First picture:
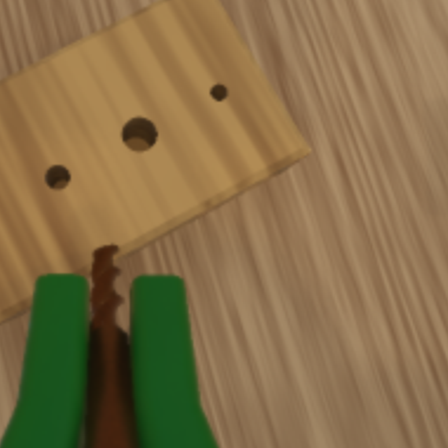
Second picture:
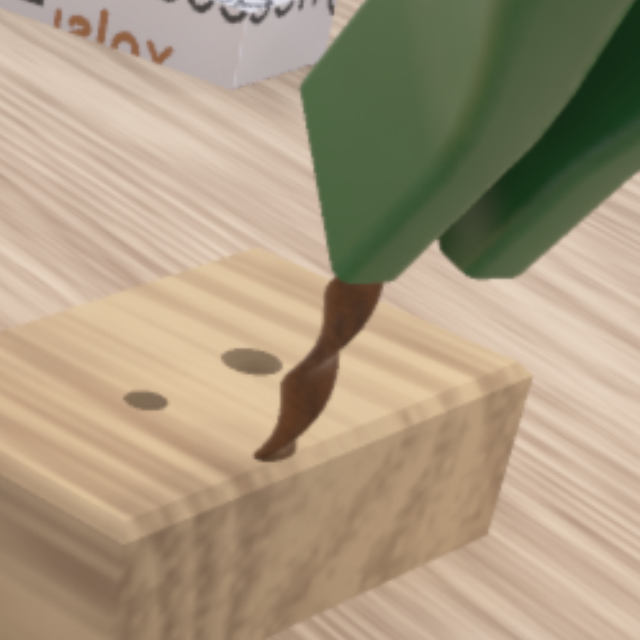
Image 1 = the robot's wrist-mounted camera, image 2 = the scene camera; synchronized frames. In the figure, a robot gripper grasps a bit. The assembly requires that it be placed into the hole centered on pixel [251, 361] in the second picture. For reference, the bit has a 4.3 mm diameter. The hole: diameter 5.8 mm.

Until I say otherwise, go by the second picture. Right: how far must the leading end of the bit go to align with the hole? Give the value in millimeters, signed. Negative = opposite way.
-3.7
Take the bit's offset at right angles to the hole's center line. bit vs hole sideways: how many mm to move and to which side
3.7 mm, left
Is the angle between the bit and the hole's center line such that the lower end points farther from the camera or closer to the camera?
farther
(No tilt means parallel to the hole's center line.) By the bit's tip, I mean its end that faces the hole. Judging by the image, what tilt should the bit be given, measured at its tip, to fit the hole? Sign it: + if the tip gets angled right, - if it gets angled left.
10°
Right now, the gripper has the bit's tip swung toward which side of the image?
Left
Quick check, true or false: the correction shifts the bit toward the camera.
False
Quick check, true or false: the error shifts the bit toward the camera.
True
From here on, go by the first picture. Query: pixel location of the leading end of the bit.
(106, 251)
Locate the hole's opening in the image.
(139, 134)
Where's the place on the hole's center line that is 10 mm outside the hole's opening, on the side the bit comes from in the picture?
(142, 118)
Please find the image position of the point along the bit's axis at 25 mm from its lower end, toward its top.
(107, 312)
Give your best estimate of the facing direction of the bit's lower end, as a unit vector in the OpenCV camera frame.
[-0.02, -0.13, 0.99]
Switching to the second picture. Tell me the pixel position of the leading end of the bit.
(274, 452)
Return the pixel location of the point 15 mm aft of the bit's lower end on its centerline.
(334, 331)
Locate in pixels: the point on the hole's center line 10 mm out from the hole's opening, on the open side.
(272, 262)
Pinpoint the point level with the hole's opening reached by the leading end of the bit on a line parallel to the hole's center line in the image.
(273, 457)
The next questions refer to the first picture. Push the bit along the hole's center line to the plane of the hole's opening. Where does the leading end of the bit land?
(106, 251)
